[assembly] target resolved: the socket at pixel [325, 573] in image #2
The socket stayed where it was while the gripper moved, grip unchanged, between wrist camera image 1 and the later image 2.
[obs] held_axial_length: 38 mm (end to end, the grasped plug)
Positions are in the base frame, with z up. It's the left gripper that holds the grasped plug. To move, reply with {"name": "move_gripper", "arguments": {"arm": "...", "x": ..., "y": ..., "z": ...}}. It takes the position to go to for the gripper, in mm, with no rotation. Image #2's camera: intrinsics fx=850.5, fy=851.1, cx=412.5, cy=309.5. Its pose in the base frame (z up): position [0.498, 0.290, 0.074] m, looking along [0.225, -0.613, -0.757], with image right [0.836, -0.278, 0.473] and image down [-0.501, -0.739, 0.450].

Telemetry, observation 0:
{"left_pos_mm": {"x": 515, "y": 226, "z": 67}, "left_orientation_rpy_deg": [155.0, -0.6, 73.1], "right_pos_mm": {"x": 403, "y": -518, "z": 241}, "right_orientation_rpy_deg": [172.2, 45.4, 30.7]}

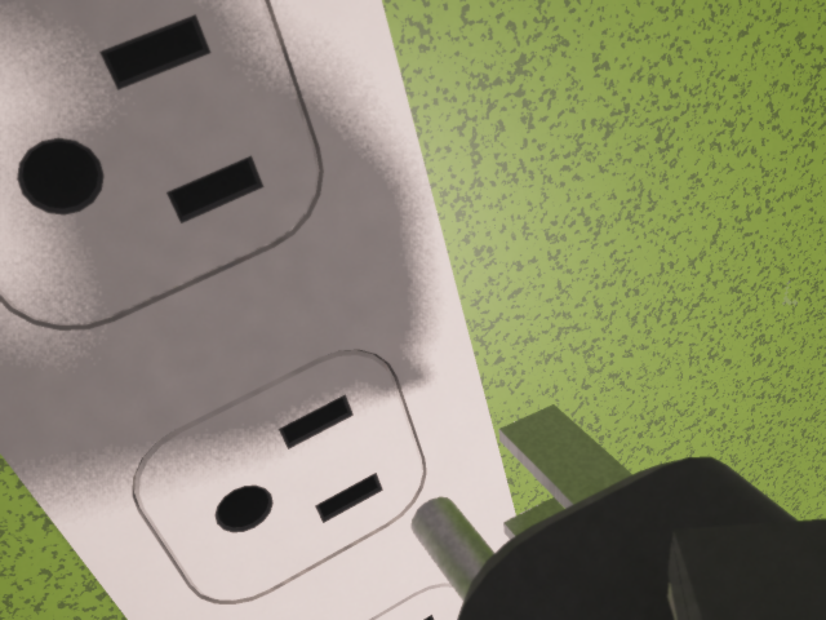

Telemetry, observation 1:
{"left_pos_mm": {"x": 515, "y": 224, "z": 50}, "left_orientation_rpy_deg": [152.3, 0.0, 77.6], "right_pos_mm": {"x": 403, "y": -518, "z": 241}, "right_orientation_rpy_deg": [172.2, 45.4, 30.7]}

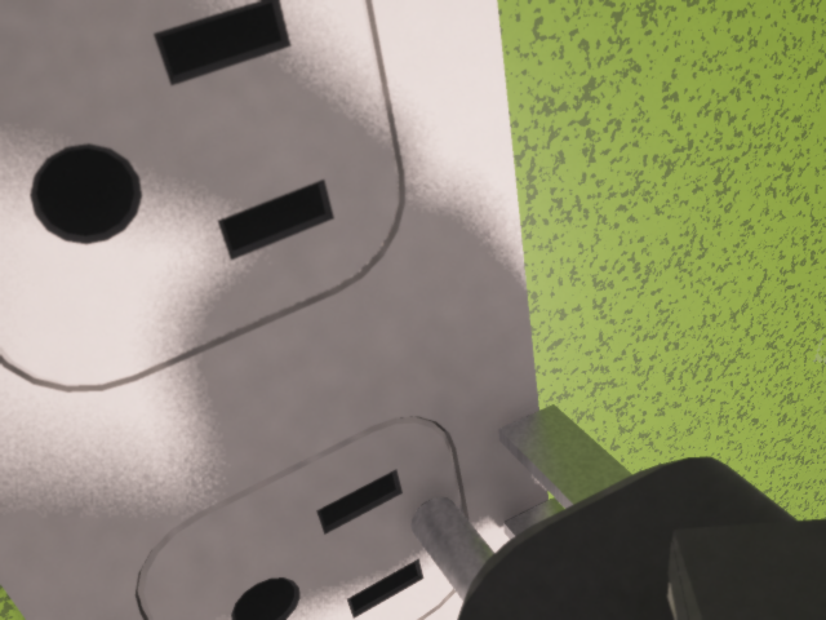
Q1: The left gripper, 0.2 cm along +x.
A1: {"name": "move_gripper", "arguments": {"arm": "left", "x": 517, "y": 224, "z": 50}}
